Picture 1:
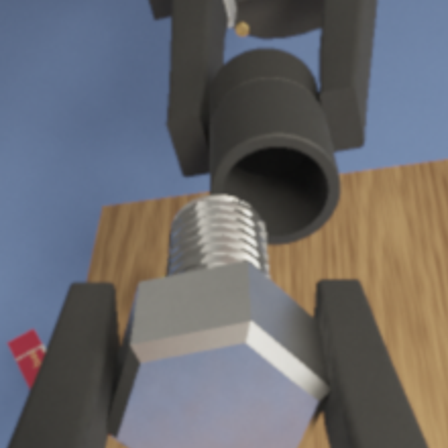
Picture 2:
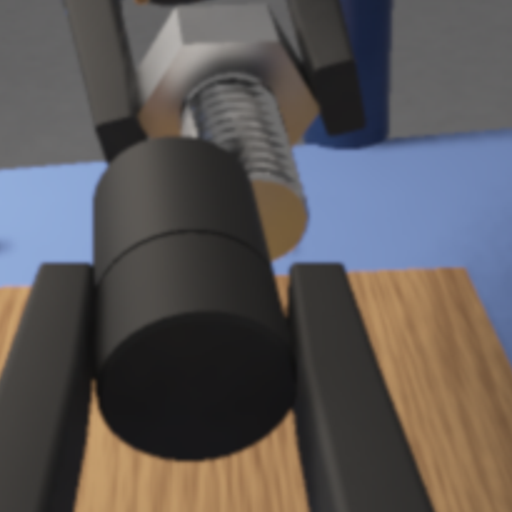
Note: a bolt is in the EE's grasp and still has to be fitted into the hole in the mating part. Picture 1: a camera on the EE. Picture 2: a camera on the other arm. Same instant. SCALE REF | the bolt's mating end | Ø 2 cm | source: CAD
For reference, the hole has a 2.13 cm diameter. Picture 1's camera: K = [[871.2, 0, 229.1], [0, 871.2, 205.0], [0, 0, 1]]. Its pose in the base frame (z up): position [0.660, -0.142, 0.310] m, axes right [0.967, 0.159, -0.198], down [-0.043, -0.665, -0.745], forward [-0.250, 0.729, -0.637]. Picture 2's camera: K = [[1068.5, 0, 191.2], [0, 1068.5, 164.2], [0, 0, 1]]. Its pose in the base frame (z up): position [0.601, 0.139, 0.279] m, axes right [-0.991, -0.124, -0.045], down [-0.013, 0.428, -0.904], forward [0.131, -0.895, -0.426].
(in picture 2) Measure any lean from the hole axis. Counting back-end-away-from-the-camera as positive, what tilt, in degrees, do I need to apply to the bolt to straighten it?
2.4 degrees
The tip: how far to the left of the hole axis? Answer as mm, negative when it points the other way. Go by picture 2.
-12
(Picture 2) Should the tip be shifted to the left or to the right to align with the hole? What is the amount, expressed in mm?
left, 12 mm
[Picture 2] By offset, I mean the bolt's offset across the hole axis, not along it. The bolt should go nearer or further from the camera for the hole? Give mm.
Nearer, 8 mm.
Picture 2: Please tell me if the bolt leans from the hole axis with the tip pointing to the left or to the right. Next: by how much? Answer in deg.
left, 0.5 degrees
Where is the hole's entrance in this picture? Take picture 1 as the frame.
(275, 193)
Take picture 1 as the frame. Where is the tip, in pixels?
(217, 234)
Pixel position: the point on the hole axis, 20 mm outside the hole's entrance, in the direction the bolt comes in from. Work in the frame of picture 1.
(282, 252)
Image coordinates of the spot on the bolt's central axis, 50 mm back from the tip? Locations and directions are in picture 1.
(216, 409)
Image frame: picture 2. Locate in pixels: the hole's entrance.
(173, 204)
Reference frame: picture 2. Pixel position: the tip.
(253, 224)
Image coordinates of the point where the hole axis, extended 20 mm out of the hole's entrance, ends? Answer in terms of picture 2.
(165, 140)
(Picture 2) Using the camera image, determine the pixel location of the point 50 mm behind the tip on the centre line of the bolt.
(220, 75)
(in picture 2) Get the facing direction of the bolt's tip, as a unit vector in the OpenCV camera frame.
[0.09, 0.57, -0.82]
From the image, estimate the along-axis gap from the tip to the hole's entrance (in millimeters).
1 mm
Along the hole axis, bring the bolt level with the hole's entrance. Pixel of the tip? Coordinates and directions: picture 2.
(254, 229)
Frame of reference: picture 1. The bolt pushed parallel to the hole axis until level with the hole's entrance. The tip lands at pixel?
(217, 230)
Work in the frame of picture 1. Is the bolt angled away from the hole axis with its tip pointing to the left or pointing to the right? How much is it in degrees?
right, 0.5 degrees
